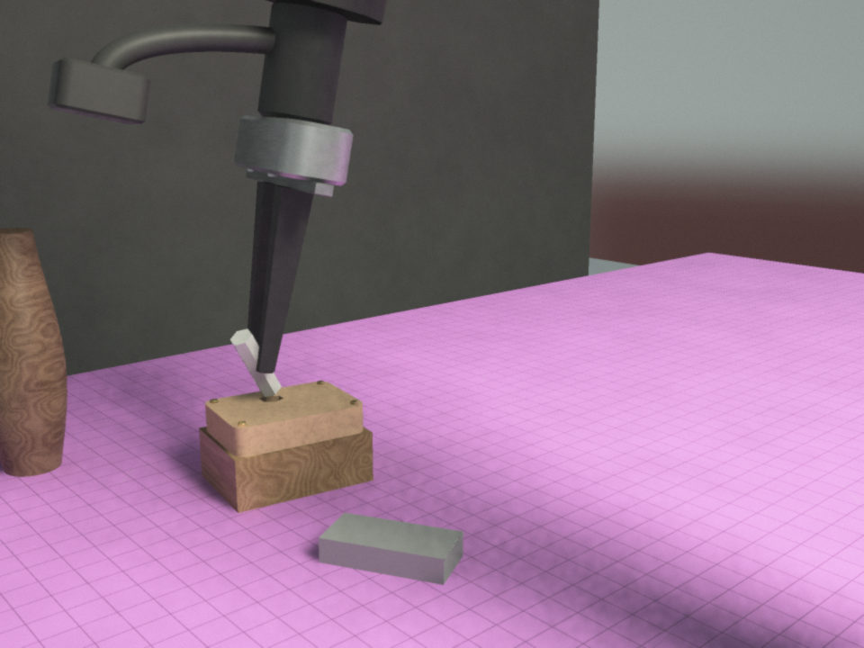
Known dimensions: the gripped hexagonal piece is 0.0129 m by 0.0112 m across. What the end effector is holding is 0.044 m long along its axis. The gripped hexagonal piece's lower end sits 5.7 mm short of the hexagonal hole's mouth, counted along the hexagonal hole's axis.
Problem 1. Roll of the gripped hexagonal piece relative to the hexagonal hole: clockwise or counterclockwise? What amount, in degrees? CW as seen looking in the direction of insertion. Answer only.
3 deg clockwise
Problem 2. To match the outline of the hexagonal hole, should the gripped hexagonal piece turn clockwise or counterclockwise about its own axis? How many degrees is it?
3 deg counterclockwise
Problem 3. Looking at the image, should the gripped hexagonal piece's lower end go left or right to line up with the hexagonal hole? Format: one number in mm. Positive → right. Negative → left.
-0.1
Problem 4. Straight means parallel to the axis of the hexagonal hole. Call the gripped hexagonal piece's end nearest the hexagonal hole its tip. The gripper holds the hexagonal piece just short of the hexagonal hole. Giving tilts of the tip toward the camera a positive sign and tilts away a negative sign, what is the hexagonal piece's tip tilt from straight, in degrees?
-27°
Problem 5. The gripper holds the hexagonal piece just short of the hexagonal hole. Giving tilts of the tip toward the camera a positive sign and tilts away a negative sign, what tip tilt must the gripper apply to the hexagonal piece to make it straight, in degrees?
+27°
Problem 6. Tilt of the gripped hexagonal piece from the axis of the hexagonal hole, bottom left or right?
Right
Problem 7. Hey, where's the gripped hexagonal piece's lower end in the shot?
[271, 388]
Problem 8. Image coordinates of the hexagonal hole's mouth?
[271, 398]
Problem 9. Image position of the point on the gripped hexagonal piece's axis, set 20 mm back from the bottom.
[257, 365]
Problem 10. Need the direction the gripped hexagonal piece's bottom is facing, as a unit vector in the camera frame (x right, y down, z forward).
[0.26, 0.70, 0.66]
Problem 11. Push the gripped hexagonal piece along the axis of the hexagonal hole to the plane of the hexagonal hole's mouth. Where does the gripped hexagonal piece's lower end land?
[271, 398]
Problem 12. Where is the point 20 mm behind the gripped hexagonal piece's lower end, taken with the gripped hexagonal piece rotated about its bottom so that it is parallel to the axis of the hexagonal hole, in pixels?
[269, 355]
